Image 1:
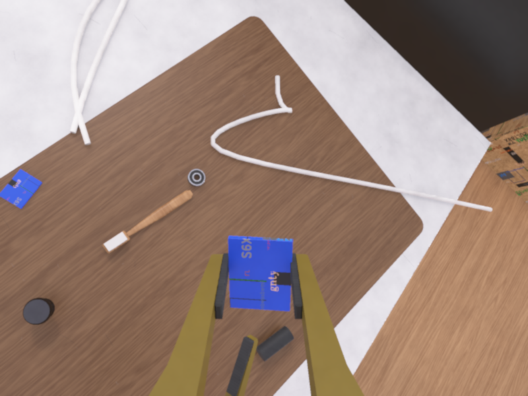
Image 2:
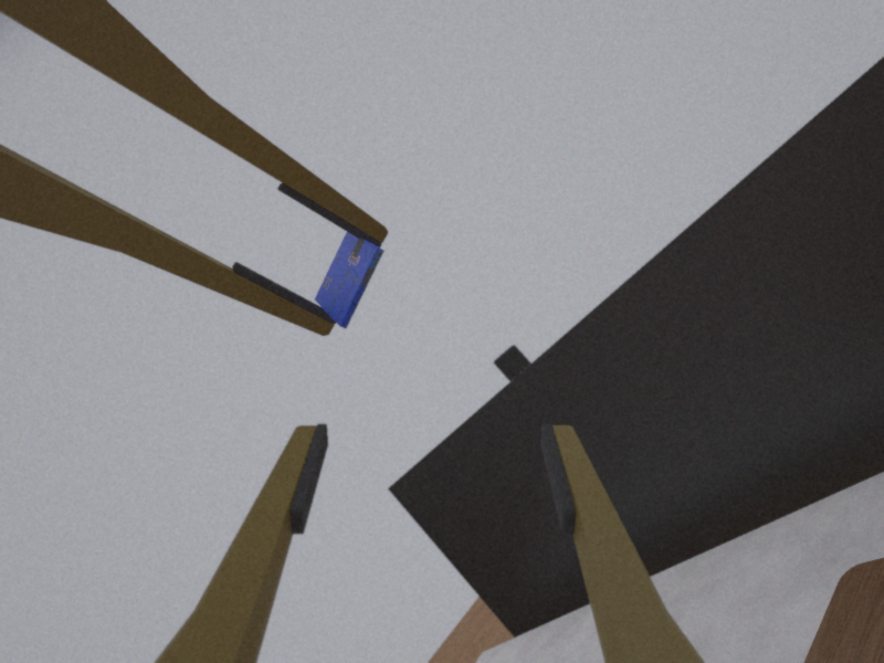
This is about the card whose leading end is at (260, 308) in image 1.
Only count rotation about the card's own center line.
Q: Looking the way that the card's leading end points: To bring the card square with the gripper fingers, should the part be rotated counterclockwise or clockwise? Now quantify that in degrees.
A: 5° counterclockwise
